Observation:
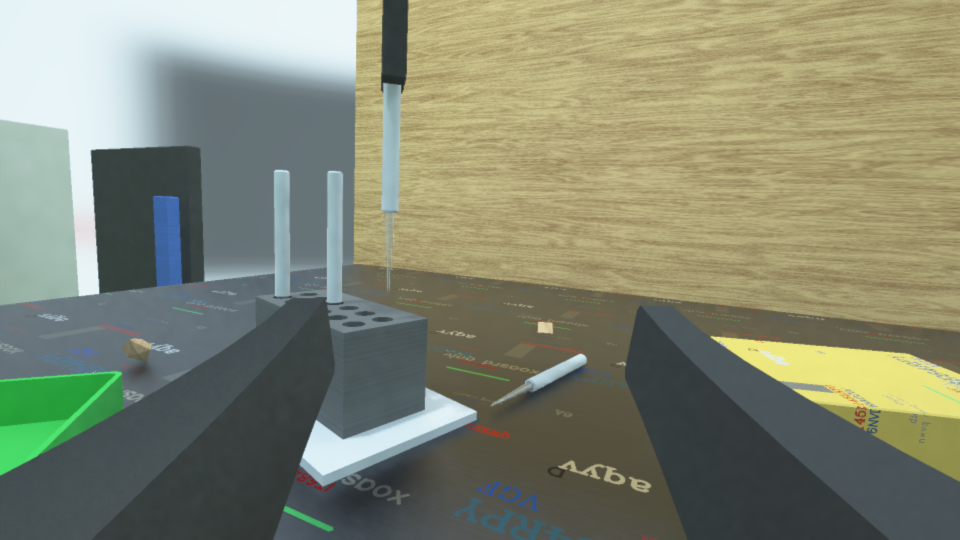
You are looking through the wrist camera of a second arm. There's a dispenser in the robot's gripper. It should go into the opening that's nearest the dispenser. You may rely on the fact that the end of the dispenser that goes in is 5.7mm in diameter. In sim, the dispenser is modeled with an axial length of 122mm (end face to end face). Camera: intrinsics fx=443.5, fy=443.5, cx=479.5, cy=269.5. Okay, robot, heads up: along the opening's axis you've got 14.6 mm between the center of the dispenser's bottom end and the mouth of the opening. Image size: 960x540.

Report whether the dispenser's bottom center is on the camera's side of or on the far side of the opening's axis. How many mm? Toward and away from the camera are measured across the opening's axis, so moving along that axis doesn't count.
Unclear from this view: somewhere between 7.0 mm to the camera's side and 3.0 mm to the far side. I'd look again from closer, or from another side.
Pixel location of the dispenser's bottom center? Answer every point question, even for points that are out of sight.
(388, 292)
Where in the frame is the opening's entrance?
(382, 319)
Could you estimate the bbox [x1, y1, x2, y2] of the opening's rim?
[371, 316, 393, 322]
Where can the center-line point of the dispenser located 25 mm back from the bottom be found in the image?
(389, 246)
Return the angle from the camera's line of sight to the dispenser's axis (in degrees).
82
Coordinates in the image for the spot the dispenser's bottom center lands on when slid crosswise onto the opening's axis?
(383, 292)
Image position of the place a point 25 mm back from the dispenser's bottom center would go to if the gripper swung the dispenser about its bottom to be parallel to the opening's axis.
(389, 246)
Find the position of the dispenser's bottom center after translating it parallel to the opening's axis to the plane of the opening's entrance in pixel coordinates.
(387, 319)
